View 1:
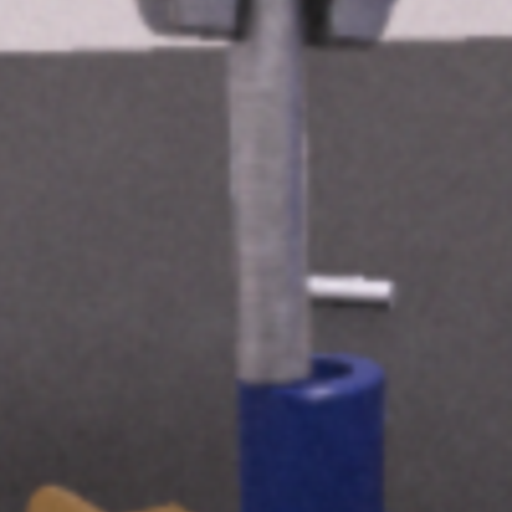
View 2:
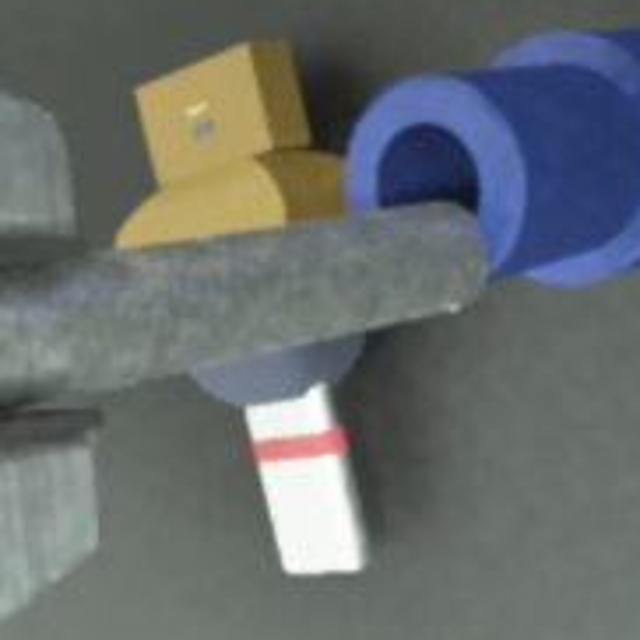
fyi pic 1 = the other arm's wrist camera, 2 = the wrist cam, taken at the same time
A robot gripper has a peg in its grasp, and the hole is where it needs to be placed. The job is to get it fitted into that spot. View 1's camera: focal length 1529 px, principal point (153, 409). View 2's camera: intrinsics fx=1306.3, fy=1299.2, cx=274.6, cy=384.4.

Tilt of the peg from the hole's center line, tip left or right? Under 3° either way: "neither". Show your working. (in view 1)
Tip at (274, 374)
30 mm back along its center line: (264, 15)
If it were straight, that would be at (267, 14)
The difference has a component of 3.3 px left
At about 12.37 px/mm, that's 3.3 / 12.37 = 0.3 mm
Its back end leans asin(0.3 / 30) = 1° that way, so its tip points right
Final answer: neither

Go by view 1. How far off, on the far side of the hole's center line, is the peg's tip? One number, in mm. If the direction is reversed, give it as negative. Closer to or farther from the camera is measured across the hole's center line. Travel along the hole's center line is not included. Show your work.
View 1: tip at (274, 374), hole at (310, 370)
View 2: tip at (445, 255), hole at (426, 187)
Let g be the gap along the axis, d the offset away from view 1's camera, and s the offset to the right in view 1
s ≈ -3.2 mm
In view 1 it looks -0.3 mm out along the axis: 0.96 g + 0.27 d = -0.3
In view 2 it looks -0.4 mm out along the axis: 0.59 g + 0.69 d - 0.41 s = -0.4
Solving: g = 0.5 mm, d = -2.9 mm
Final answer: -2.9

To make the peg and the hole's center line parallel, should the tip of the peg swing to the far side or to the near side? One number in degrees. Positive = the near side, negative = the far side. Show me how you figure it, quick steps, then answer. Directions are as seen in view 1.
If it were straight, the peg would be seen about 74° from end-on
It's seen about 79° from end-on
Its back end leans 79 - 74 = 5° to the far side, so its tip points to the near side
Final answer: -5
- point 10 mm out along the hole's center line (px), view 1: (309, 257)
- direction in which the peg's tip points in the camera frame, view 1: [0.04, 0.98, 0.20]
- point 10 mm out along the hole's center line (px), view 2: (317, 208)
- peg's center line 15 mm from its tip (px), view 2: (256, 291)
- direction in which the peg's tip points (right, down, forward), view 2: [0.73, -0.19, 0.66]
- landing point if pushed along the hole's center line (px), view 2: (449, 254)
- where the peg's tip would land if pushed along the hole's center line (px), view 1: (274, 379)

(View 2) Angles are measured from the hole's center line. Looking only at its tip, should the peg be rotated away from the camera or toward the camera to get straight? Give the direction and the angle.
Away from the camera, 5°
